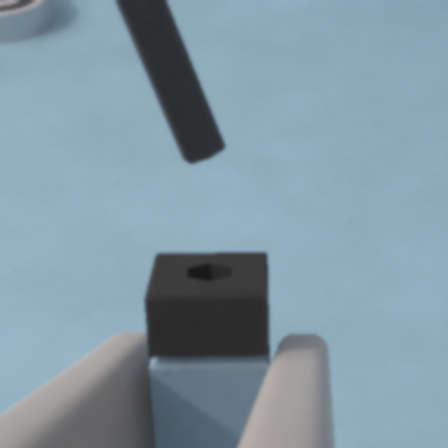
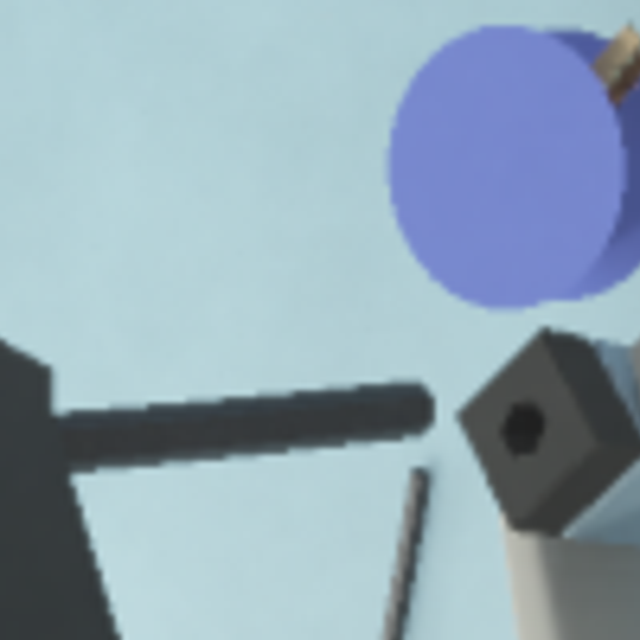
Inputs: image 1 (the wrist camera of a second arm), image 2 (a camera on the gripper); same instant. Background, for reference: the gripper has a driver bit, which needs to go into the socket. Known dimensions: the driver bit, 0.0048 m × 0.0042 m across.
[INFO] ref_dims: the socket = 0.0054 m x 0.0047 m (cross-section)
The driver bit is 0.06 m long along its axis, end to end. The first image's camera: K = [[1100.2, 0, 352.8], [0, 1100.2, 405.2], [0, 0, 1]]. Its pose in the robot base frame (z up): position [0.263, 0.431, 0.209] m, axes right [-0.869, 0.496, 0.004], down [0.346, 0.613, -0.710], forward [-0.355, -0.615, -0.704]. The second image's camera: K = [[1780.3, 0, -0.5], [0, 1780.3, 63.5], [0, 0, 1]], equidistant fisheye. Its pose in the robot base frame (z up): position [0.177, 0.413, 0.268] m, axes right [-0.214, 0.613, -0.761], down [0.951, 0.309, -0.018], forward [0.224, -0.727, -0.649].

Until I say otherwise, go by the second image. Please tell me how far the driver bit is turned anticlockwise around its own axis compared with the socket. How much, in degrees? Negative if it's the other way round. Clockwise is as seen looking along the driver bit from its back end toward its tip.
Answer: 18
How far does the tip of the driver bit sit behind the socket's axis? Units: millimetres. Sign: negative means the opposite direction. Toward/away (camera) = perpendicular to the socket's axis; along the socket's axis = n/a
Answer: 0.0
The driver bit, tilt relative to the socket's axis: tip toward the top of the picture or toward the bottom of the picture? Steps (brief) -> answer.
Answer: Tip at [424, 408]
30 mm back along its center line: [76, 442]
If it were straight, that would be at [127, 352]
The difference has a component of 100.7 px toward the bottom of the picture
At about 13.5 px/mm, that's 100.7 / 13.5 = 7.5 mm
Its back end leans asin(7.5 / 30) = 14° that way, so its tip points toward the top of the picture
Answer: Up
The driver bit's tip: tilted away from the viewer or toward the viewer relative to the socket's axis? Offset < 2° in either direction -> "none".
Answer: Toward
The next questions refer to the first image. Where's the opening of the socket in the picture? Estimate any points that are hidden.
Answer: [209, 272]
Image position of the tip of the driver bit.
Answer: [205, 155]
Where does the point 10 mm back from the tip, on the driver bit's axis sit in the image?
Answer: [165, 58]
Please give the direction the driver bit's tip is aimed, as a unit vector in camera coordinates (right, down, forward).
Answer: [0.33, 0.83, 0.46]
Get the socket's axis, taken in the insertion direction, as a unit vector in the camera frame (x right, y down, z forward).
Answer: [-0.02, 0.89, 0.46]
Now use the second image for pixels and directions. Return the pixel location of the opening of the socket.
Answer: [523, 428]
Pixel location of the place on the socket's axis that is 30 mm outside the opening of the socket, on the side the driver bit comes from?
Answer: [258, 380]
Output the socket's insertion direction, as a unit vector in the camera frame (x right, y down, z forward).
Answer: [0.85, 0.25, 0.47]
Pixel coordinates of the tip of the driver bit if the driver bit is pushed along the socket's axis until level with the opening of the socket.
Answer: [523, 425]
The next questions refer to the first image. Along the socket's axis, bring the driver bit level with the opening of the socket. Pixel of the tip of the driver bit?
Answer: [210, 271]
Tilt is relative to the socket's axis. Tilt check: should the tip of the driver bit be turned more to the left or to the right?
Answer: left
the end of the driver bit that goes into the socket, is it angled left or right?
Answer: right
